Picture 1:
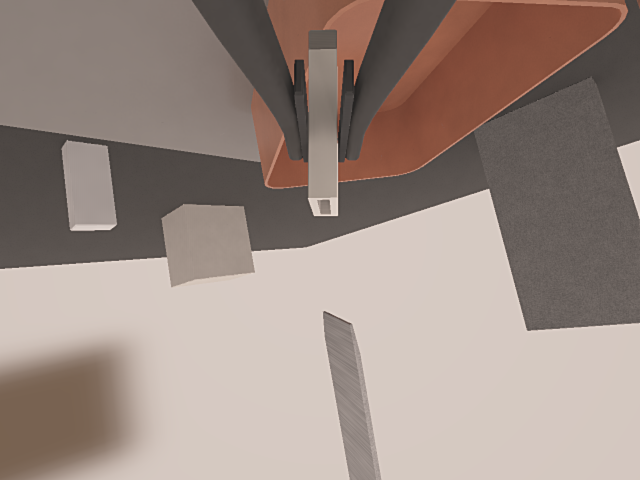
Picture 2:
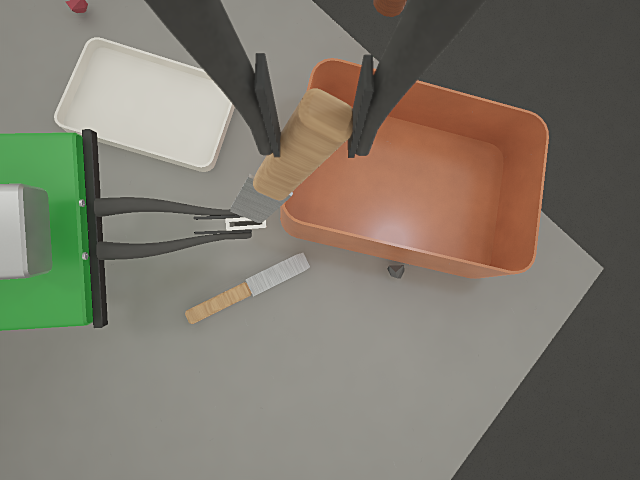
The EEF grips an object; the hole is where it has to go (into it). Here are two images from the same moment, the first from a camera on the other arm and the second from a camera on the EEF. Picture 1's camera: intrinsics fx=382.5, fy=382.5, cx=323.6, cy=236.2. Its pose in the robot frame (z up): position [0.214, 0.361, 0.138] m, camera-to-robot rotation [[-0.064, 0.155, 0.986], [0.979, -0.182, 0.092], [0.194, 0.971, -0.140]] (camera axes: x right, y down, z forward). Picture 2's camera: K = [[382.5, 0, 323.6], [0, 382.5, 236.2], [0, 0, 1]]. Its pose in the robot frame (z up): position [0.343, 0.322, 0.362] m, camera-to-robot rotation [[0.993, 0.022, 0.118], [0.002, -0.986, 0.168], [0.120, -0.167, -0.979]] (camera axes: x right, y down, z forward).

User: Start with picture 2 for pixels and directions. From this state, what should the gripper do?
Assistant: Tilt the object's back end 12° left and 10° down in the image, pivoting on its tip. Roll it 26° counterclockwise, as seen from its back end. Shift the object 1.3 mm left and 3.3 mm down in the image. Then push it straight in.
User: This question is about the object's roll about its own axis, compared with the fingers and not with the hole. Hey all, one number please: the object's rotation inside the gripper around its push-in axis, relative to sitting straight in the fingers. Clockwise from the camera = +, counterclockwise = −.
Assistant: 19°
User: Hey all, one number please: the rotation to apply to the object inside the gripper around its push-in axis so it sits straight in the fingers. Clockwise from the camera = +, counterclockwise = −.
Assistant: -19°
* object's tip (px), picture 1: [336, 317]
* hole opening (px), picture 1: [324, 207]
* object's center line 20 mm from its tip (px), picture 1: [347, 384]
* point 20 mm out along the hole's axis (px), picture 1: [324, 278]
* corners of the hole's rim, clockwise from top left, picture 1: [316, 199], [329, 199], [331, 214], [320, 214]
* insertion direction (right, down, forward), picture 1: [0.00, -0.99, 0.13]
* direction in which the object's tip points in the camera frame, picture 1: [-0.17, -0.98, -0.10]
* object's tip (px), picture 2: [245, 216]
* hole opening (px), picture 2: [245, 223]
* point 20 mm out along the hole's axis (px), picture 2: [244, 222]
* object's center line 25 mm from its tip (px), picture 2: [253, 207]
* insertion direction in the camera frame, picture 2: [-0.14, -0.03, 0.99]
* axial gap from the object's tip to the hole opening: 30.9 mm
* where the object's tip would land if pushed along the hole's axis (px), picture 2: [247, 218]
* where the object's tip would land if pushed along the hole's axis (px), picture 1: [335, 208]
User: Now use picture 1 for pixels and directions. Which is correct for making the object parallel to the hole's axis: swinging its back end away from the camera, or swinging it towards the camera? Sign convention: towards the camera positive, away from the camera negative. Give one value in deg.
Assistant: 13
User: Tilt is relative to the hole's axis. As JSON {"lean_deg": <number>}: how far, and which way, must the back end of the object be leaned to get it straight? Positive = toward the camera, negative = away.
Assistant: {"lean_deg": 13}
